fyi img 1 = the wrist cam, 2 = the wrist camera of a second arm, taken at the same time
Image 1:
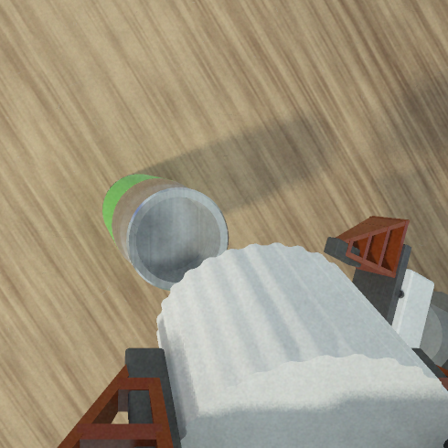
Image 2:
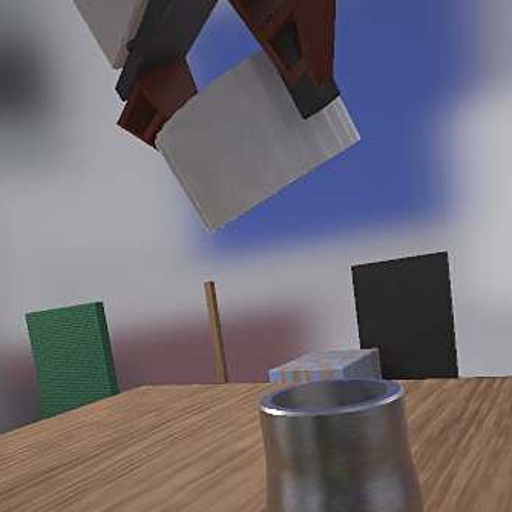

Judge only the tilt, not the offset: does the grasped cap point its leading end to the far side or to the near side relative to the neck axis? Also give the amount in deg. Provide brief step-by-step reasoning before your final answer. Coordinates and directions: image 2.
If it were straight, the grasped cap would be seen about 99° from end-on
It's seen about 90° from end-on
Its rear end leans 99 - 90 = 9° to the near side, so its leading end points to the far side
=> 9° to the far side

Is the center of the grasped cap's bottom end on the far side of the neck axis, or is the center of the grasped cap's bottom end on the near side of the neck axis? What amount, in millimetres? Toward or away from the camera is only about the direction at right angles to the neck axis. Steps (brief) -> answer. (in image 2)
Image 2: leading end at (282, 189), neck at (328, 393)
Image 1: leading end at (252, 322), neck at (178, 240)
Let g be the gap along the axis, d the offset away from image 2's camera, and s the offset to the right in image 2
s ≈ -6.5 mm
In image 2 it looks 64.8 mm out along the axis: 0.98 g + 0.22 d = 64.8
In image 1 it looks 29.1 mm out along the axis: 0.35 g - 0.93 d - 0.07 s = 29.1
Solving: g = 67.3 mm, d = -5.5 mm
=> 5.5 mm to the near side
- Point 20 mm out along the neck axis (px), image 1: (193, 250)
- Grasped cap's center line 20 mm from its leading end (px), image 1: (285, 390)
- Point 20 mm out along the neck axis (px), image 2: (321, 334)
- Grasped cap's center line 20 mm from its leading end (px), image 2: (249, 130)
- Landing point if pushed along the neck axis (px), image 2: (309, 399)
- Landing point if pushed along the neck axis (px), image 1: (180, 258)
